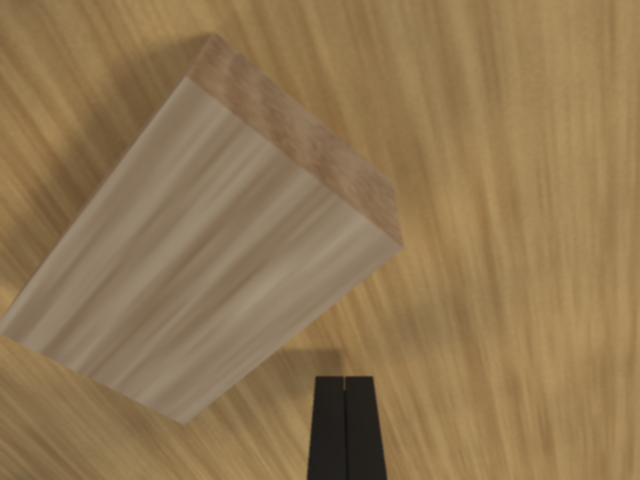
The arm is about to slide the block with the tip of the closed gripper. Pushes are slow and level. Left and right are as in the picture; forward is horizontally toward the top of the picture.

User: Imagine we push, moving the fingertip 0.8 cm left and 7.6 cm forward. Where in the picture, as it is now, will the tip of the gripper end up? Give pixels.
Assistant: (309, 109)

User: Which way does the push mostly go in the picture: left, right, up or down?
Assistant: up

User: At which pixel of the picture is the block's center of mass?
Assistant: (197, 254)

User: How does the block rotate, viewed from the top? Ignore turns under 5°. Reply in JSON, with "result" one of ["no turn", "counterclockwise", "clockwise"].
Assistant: {"result": "counterclockwise"}

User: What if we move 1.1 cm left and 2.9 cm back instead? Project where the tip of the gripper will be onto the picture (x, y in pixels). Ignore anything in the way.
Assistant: (302, 461)
